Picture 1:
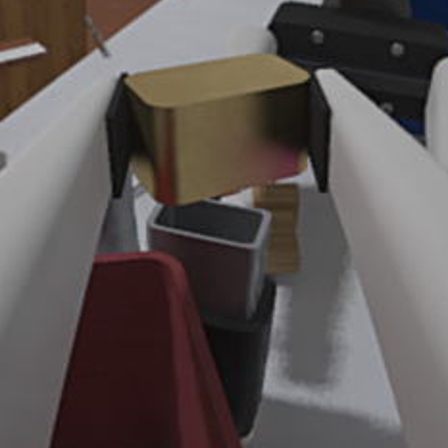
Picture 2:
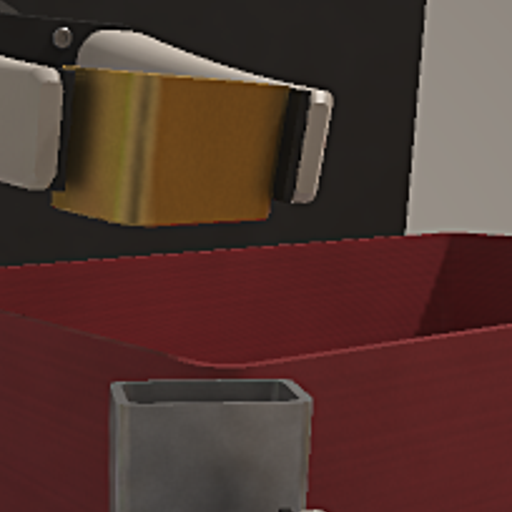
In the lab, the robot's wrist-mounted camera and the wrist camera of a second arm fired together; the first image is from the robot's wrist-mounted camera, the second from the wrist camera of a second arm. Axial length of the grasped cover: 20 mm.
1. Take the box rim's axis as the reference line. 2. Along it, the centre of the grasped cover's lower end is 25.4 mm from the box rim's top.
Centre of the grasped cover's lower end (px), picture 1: (219, 169)
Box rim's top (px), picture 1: (209, 218)
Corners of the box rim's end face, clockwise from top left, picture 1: (164, 190), (272, 211), (259, 250), (143, 225)
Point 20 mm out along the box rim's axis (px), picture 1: (212, 149)
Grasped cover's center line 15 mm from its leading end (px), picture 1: (217, 101)
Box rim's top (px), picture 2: (207, 391)
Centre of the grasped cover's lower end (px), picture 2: (161, 211)
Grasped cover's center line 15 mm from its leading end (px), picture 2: (174, 111)
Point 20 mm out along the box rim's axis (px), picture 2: (212, 255)
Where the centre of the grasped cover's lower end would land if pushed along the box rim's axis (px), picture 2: (158, 370)
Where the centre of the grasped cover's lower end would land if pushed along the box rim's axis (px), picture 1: (214, 262)

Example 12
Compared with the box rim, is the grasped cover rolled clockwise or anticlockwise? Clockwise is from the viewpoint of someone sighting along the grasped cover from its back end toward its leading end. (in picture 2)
Anticlockwise

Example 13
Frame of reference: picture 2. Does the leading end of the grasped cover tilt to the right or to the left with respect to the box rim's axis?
Left

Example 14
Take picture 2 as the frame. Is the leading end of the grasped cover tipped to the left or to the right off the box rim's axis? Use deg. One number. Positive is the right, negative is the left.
-6

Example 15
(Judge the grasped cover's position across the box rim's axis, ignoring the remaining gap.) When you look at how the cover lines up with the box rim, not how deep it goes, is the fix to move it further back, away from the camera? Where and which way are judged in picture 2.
No

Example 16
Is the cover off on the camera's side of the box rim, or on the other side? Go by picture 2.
the other side

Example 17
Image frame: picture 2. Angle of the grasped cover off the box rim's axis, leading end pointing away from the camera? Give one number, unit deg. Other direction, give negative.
4

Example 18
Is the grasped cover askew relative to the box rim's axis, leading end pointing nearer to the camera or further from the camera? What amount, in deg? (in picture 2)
Further, 4°

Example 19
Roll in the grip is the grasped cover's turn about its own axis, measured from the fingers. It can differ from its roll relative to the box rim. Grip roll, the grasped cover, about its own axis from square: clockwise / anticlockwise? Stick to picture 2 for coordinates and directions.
Anticlockwise

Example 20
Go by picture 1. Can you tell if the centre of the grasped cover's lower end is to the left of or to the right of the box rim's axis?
Right
